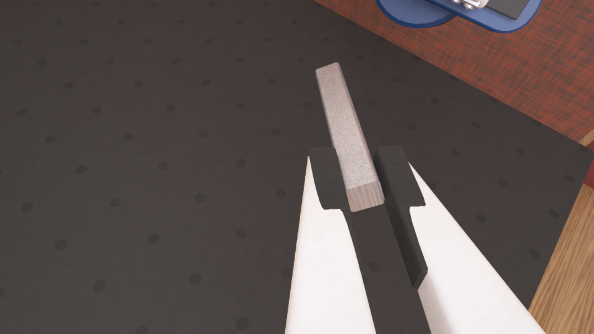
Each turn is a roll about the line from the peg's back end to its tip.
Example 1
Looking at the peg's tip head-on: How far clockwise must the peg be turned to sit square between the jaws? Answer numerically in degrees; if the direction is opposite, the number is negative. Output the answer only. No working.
-22
